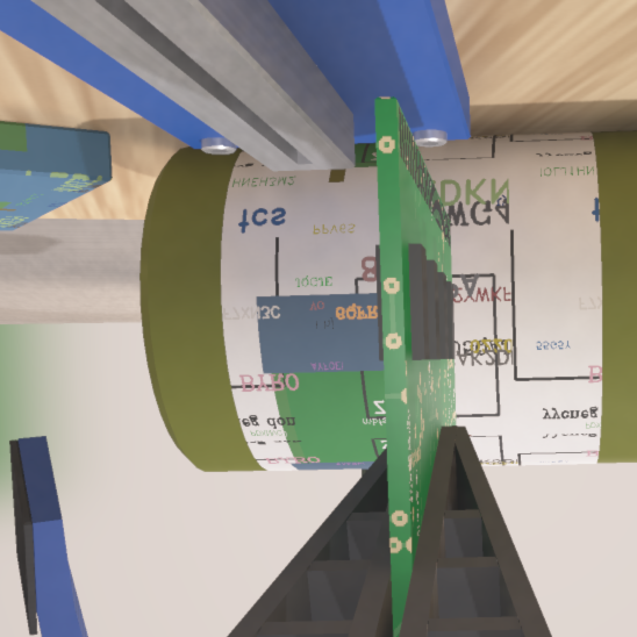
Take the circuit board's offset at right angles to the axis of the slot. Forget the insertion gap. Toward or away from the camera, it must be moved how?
Toward the camera
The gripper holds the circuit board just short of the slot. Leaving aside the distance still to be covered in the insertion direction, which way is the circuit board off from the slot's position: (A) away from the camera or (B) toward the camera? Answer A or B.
A
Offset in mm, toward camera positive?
-8.5 mm
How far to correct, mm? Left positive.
19.2 mm
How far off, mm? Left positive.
-19.2 mm
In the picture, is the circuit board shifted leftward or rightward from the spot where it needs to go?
It's shifted rightward.
